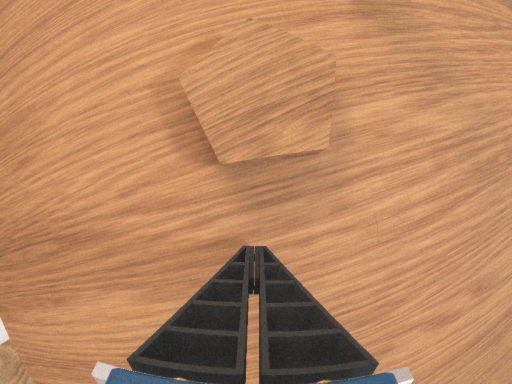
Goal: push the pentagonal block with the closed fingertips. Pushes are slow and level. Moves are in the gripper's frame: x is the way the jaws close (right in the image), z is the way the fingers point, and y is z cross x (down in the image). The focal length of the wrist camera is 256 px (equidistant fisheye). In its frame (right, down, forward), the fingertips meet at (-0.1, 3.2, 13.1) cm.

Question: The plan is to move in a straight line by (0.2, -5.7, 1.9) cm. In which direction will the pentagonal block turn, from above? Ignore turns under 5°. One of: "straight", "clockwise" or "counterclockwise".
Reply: straight

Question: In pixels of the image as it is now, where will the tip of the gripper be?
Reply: (260, 138)

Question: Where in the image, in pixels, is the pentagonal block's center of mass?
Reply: (262, 93)
